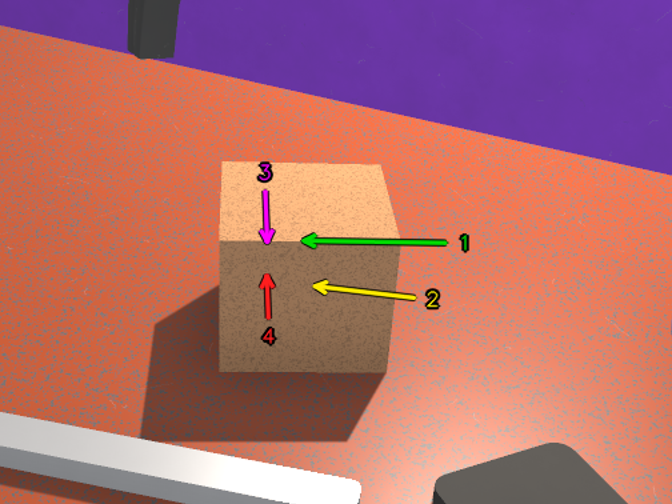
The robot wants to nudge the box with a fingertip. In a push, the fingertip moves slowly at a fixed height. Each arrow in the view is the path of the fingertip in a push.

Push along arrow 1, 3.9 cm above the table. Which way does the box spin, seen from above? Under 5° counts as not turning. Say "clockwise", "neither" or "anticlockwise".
anticlockwise
